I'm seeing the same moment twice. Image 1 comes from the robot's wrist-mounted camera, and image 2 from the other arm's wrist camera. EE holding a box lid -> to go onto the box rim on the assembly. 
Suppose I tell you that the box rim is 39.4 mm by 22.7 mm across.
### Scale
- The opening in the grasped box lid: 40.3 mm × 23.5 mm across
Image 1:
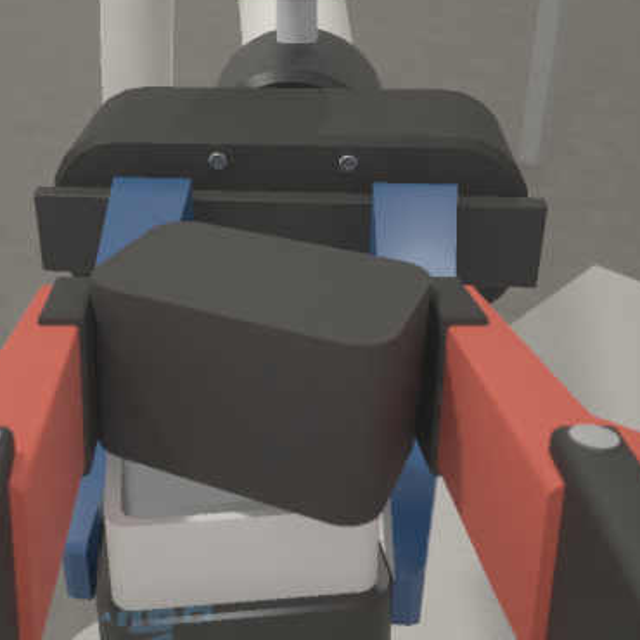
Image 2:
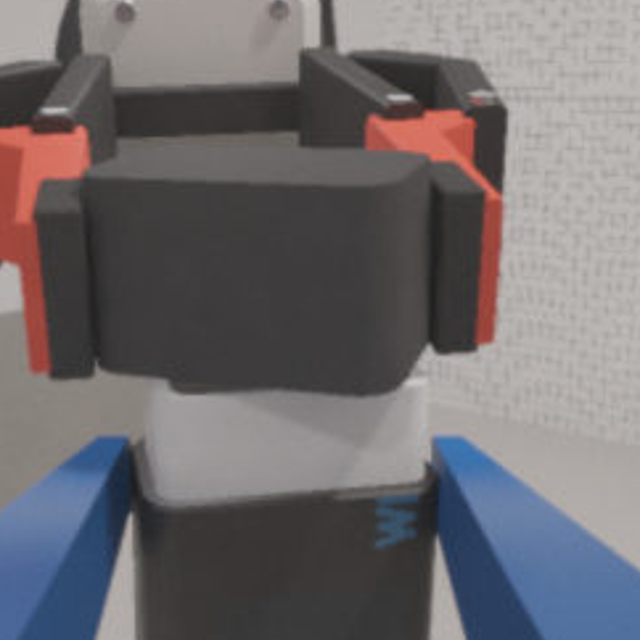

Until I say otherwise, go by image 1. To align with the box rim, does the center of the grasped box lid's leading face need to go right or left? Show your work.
Leading end at [256, 438], box rim at [237, 467]
Gap along the axis ≈ 3.0 mm
Pushed straight on, it lands at [256, 454]
Its miss has a component of 19.5 px right
Scale that way ≈ 6.61 px/mm
Offset = 19.5 / 6.61 = 3.0 mm
=> left
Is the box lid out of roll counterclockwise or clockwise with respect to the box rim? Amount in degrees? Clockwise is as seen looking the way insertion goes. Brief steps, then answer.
Across its leading end, its midline runs from [130, 402] to [398, 479]
Matched to the box rim, that would run from [110, 444] to [398, 433]
So it's rolled about 30° clockwise
=> clockwise, 30 deg
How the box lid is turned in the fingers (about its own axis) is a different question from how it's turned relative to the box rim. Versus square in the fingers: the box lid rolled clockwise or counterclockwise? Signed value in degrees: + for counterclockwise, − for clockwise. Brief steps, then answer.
Across its leading end, its midline runs from [130, 402] to [398, 479]
Square in the fingers, that would run from [110, 437] to [401, 439]
So it's rolled about 26° clockwise
=> -26
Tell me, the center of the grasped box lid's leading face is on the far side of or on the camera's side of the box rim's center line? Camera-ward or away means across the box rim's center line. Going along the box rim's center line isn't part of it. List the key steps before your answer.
Image 1: leading end at [256, 438], box rim at [237, 467]
Image 2: leading end at [264, 353], box rim at [282, 365]
Let g be the gap along the axis, d the offset away from image 1's camera, and s the offset to the right in image 1
s ≈ 3.0 mm
In image 1 it looks 4.2 mm out along the axis: 0.8 g + 0.6 d - 0.01 s = 4.2
In image 2 it looks 1.7 mm out along the axis: 0.94 g - 0.33 d - 0.04 s = 1.7
Solving: g = 3.0 mm, d = 3.0 mm
=> far side
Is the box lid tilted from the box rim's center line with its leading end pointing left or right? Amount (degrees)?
left, 2 deg
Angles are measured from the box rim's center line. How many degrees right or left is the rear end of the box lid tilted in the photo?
2° right.
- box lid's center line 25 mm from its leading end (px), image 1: [260, 290]
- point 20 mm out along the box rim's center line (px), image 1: [233, 350]
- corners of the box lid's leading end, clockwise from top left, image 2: [81, 372], [163, 315], [435, 335], [393, 401]
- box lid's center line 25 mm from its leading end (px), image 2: [258, 181]
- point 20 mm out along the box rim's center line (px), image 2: [284, 232]
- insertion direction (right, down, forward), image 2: [-0.01, 0.95, 0.30]
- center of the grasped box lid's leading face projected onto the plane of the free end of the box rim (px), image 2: [264, 373]
